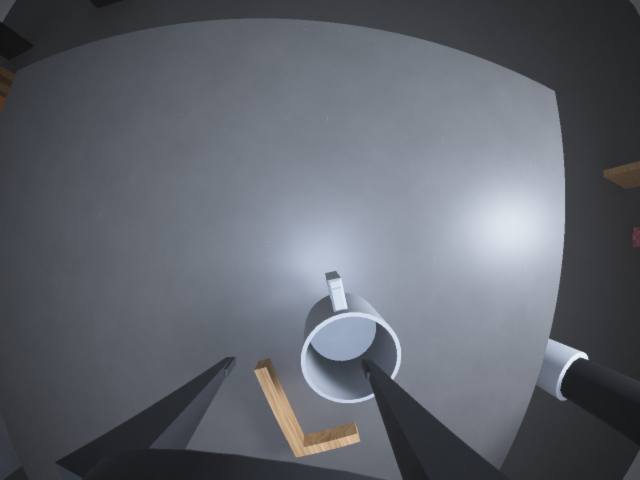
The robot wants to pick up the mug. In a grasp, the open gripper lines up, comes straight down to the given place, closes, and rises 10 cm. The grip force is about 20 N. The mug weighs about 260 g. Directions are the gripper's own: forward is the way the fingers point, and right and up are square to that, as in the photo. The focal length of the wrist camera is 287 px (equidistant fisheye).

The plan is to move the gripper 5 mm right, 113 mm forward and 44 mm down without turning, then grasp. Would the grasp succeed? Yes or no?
Yes
